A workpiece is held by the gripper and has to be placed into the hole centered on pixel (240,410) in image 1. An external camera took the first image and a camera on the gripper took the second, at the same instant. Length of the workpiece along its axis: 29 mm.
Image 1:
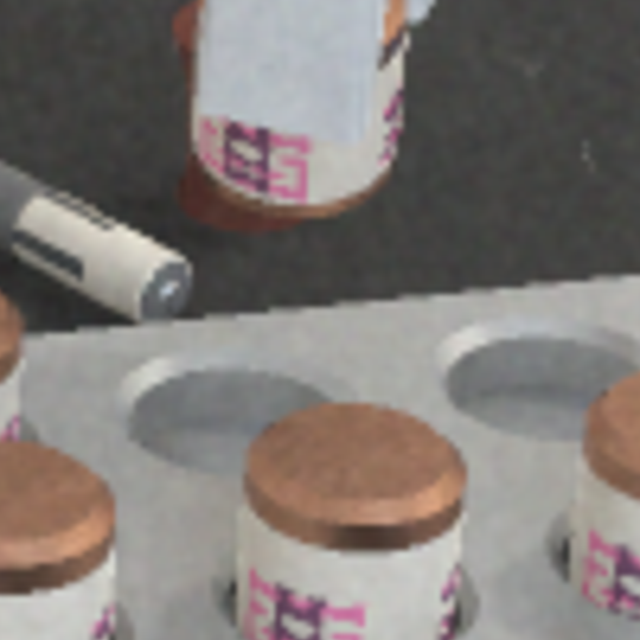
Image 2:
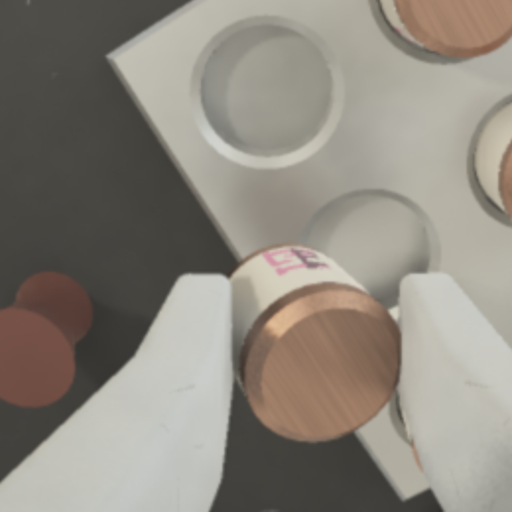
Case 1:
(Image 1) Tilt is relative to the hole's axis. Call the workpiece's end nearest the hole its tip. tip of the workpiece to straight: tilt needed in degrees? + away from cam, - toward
-15°
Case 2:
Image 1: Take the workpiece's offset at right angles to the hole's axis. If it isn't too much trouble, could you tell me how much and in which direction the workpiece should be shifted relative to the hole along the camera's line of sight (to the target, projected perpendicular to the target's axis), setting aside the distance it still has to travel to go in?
18.8 mm toward the camera
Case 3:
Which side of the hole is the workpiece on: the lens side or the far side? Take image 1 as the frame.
the far side
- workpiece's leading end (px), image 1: (293, 159)
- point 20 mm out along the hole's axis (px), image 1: (250, 271)
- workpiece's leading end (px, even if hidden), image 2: (279, 307)
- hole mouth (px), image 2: (369, 259)
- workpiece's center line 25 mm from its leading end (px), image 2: (323, 364)
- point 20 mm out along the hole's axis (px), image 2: (381, 295)
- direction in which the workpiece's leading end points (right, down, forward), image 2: [-0.26, -0.18, 0.95]
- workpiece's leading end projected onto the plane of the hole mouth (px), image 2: (279, 258)
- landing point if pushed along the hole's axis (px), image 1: (279, 338)
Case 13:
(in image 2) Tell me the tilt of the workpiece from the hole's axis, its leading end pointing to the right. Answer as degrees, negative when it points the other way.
-15
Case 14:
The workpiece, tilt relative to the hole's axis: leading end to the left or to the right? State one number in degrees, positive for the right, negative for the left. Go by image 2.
-15
